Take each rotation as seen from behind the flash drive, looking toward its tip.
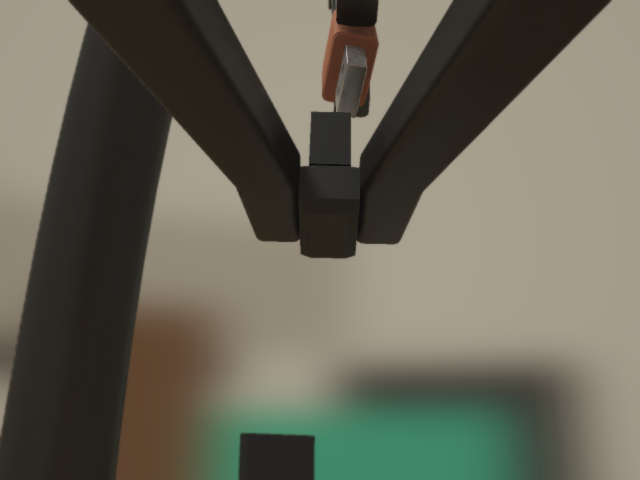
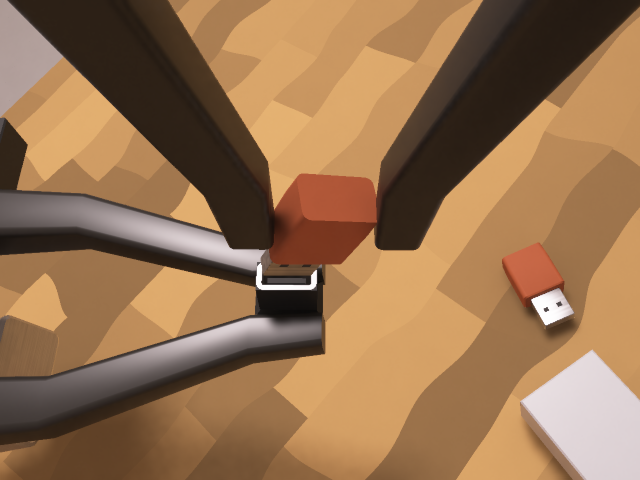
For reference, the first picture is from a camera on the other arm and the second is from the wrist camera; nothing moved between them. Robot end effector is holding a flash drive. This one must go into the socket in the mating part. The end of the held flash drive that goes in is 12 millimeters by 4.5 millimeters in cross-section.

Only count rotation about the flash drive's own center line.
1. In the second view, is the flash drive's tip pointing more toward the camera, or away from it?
away
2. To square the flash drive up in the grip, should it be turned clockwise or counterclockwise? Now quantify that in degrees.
10° clockwise
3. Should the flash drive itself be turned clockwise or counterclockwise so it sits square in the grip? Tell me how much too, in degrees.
10° clockwise
